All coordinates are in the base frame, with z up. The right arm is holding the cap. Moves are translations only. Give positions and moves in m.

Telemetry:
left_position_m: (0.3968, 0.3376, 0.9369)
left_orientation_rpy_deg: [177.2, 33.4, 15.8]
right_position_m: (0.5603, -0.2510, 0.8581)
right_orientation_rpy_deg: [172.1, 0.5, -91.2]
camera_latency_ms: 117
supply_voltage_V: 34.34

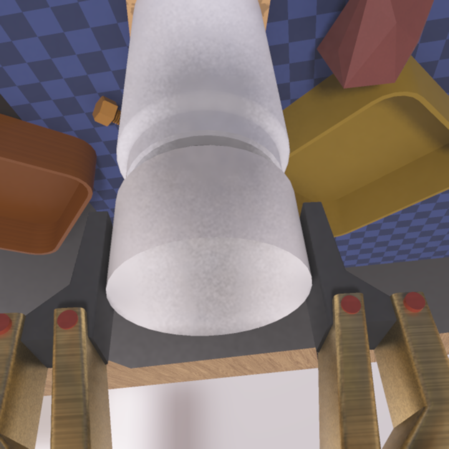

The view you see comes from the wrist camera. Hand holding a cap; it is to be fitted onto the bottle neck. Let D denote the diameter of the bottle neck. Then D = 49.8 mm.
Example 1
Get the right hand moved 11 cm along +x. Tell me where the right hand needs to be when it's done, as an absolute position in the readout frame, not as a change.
(0.6703, -0.2510, 0.8581)
